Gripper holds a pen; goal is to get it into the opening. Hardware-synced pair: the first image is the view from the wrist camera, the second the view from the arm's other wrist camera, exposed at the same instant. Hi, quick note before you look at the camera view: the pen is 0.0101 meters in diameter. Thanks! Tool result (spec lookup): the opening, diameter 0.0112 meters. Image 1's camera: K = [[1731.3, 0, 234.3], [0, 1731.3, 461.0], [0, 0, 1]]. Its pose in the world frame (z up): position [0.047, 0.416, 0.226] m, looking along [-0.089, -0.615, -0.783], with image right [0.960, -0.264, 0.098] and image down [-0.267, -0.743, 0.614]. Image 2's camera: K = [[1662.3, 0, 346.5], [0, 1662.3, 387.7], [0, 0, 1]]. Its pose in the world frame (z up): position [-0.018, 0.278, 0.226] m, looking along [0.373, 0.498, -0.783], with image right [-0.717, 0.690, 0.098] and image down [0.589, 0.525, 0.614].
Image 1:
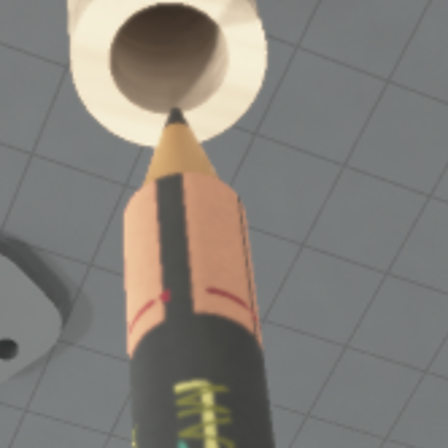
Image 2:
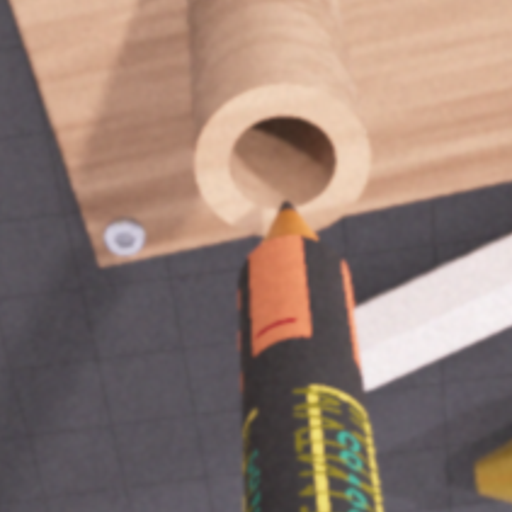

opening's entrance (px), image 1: (169, 59)
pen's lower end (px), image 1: (175, 111)
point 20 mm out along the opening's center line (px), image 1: (185, 163)
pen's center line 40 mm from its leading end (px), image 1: (201, 417)
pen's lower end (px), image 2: (286, 205)
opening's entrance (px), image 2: (283, 163)
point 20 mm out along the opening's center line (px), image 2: (297, 272)
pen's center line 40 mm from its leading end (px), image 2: (306, 428)
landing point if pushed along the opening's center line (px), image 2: (280, 157)
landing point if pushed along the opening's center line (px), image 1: (168, 66)

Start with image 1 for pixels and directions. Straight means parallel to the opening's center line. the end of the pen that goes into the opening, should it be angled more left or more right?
left

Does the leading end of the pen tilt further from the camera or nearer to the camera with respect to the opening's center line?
nearer

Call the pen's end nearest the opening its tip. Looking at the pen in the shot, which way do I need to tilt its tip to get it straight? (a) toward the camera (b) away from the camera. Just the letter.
b
